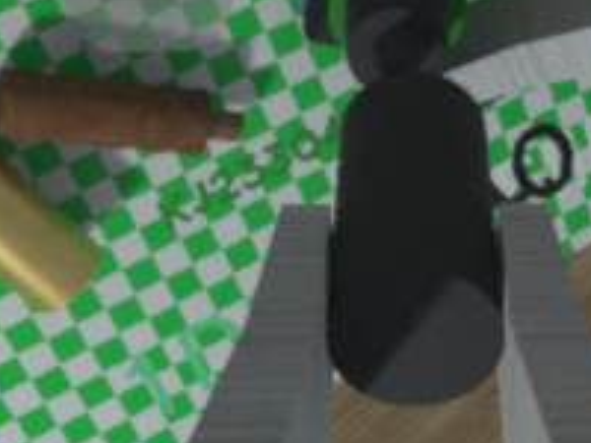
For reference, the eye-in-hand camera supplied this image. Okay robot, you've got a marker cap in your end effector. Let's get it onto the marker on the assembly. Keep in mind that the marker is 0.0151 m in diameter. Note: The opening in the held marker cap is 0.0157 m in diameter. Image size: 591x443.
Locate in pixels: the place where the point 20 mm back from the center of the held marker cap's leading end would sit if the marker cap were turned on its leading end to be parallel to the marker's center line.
(414, 227)
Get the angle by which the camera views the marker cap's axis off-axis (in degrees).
33°
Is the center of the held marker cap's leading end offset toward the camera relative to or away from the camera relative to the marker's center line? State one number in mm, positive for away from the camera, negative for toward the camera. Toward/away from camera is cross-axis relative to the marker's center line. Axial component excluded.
2.4
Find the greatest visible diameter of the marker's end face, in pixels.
35 px
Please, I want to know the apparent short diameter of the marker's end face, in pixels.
30 px
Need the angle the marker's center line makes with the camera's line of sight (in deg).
31°
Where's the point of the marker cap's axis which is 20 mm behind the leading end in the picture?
(414, 227)
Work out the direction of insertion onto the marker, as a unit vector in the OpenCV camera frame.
[0.00, -0.53, 0.85]
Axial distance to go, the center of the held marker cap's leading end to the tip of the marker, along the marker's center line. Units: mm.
8.2 mm
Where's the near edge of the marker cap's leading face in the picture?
(413, 69)
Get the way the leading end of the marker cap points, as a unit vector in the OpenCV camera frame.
[0.00, -0.53, 0.85]
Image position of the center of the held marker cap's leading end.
(413, 132)
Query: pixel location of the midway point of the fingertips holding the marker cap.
(414, 273)
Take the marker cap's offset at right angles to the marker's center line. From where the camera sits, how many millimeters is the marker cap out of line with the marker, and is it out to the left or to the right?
2.1 mm, to the right
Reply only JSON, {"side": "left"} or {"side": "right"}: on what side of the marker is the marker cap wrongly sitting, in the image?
{"side": "right"}
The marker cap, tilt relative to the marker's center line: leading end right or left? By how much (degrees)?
0°
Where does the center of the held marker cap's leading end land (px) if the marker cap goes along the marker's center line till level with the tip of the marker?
(412, 98)
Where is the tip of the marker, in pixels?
(396, 83)
